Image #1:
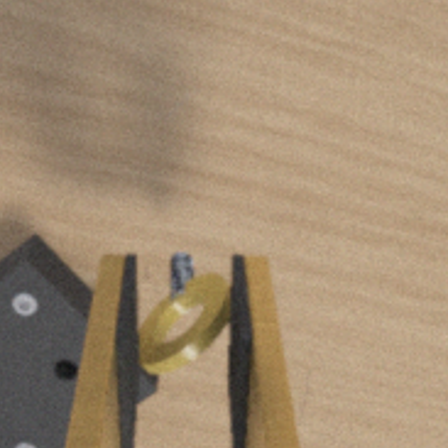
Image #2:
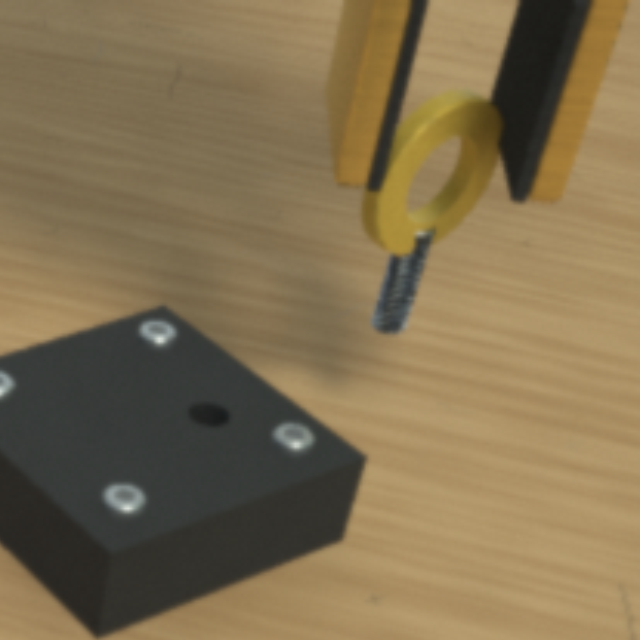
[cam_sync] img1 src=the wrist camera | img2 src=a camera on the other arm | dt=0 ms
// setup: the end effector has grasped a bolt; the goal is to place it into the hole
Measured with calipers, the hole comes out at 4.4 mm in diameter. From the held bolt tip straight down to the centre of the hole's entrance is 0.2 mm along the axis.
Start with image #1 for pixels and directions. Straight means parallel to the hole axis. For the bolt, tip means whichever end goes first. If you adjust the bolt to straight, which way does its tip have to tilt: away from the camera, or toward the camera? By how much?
Away from the camera, 2.3 degrees
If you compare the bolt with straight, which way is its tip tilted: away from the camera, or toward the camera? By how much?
Toward the camera, 2.3 degrees
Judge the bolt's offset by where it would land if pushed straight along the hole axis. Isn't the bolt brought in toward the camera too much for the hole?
Yes
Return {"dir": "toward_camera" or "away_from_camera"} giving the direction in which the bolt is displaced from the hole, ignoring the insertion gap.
{"dir": "toward_camera"}
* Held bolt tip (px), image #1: [181, 261]
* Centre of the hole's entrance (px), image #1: [65, 370]
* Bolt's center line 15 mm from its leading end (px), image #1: [183, 310]
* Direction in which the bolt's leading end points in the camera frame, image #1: [-0.02, -0.52, 0.85]
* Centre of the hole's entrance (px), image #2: [209, 414]
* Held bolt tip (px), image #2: [387, 326]
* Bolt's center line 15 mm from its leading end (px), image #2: [424, 204]
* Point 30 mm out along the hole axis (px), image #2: [265, 136]
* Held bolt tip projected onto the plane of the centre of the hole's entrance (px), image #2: [387, 327]
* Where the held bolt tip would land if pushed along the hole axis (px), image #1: [181, 260]
